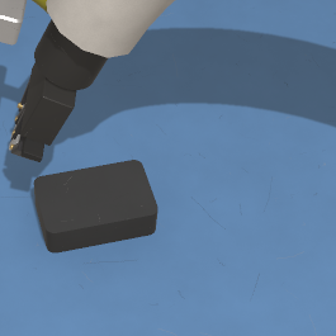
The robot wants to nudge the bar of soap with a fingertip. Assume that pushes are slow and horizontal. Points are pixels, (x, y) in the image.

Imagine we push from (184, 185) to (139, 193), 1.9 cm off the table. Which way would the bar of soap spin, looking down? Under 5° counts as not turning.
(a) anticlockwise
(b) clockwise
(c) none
c
